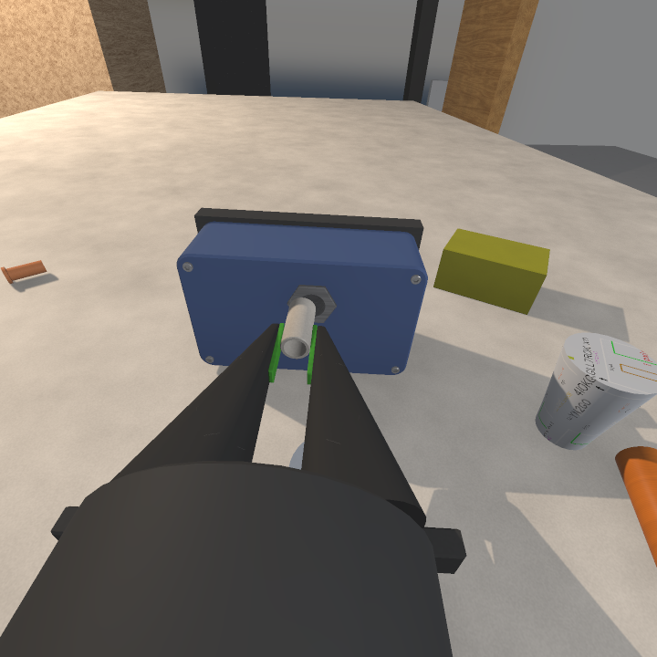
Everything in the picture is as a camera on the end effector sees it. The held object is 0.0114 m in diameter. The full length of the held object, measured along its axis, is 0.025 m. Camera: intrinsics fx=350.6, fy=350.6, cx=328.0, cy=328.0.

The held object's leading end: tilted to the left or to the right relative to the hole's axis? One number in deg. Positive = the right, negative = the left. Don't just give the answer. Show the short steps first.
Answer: Leading end at (302, 308)
20 mm back along its center line: (296, 339)
If it were straight, that would be at (297, 338)
The difference has a component of 0.7 px to the left
At about 2.6 px/mm, that's 0.7 / 2.6 = 0.3 mm
Its back end leans asin(0.3 / 20) = 1° that way, so its leading end points to the right
So: 1
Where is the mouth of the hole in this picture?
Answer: (311, 305)
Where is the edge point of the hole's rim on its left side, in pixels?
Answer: (298, 303)
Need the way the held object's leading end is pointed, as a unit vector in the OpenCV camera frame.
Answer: [0.06, -0.63, 0.77]
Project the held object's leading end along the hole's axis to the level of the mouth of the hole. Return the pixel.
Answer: (303, 302)
